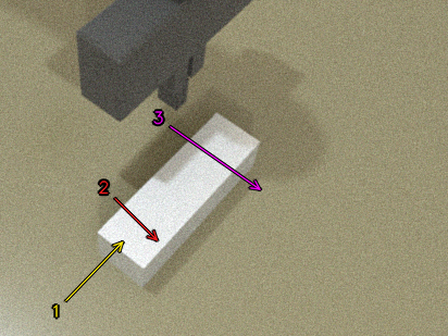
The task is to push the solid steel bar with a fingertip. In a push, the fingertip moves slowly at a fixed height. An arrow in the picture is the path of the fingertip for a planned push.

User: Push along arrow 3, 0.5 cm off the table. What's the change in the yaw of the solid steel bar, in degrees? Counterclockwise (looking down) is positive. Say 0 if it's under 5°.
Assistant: -44
